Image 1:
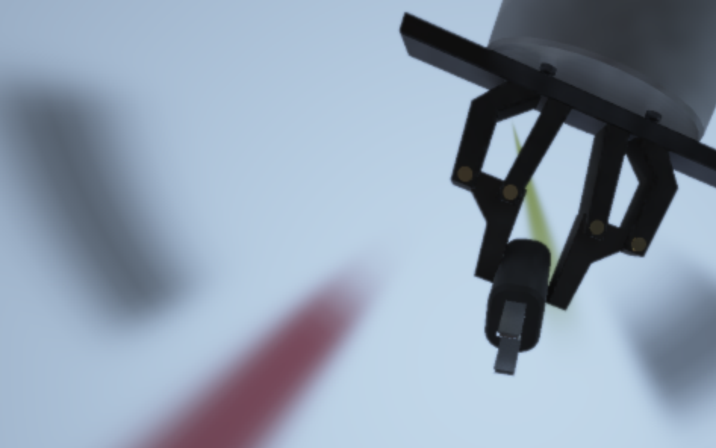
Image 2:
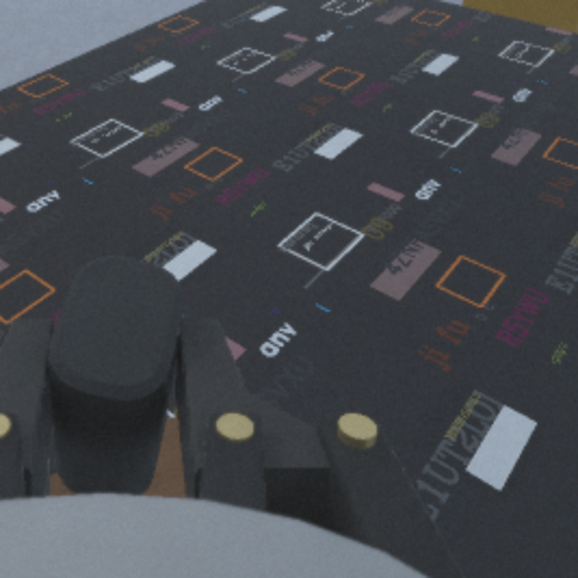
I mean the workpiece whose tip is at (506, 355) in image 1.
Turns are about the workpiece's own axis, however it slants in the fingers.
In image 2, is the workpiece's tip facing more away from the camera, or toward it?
Away
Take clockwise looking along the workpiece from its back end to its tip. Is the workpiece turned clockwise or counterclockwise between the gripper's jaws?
Clockwise
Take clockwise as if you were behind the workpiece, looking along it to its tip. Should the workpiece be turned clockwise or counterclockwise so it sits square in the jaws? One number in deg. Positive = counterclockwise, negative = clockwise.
14
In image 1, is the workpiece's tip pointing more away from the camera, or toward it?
Toward
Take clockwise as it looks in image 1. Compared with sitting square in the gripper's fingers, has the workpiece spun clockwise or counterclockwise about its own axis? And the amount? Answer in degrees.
14° counterclockwise
